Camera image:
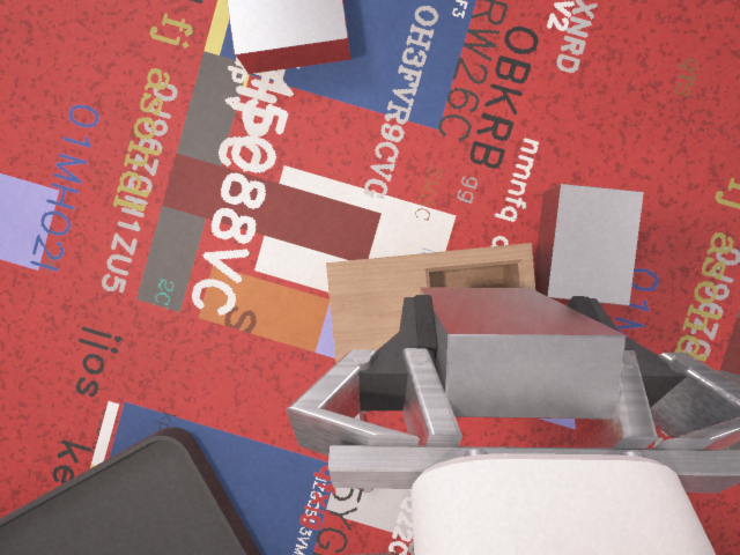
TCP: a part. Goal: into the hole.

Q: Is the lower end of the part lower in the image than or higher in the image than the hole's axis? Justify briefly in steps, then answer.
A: Leading end at (473, 314), hole at (476, 291)
Gap along the axis ≈ 41.7 mm
Pushed straight in, it lands at (453, 304)
Its miss has a component of 12.7 px down in the image
Scale that way ≈ 1.98 px/mm
Offset = 12.7 / 1.98 = 6.4 mm
So: lower
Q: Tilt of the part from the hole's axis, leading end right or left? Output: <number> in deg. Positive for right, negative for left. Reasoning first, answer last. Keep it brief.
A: Leading end at (473, 314)
50 mm back along its center line: (518, 361)
If it were straight, that would be at (518, 337)
The difference has a component of 0.9 px right
At about 3.7 px/mm, that's 0.9 / 3.7 = 0.2 mm
Its back end leans asin(0.2 / 50) = 0° that way
So: 0
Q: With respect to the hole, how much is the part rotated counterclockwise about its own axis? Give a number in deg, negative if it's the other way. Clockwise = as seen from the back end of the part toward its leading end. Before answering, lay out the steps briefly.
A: Across its leading end, its midline runs from (420, 314) to (526, 314)
Matched to the hole, that would run from (420, 319) to (526, 309)
So it's rolled about 6° clockwise
So: -6
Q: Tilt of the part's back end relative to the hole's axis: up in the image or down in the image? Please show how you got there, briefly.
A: Leading end at (473, 314)
50 mm back along its center line: (518, 361)
If it were straight, that would be at (518, 337)
The difference has a component of 24.6 px down in the image
At about 3.66 px/mm, that's 24.6 / 3.66 = 6.7 mm
Its back end leans asin(6.7 / 50) = 8° that way, so its leading end points up in the image
So: down
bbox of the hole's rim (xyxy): [429, 263, 523, 319]
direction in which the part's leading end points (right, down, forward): [0.01, -0.17, 0.99]
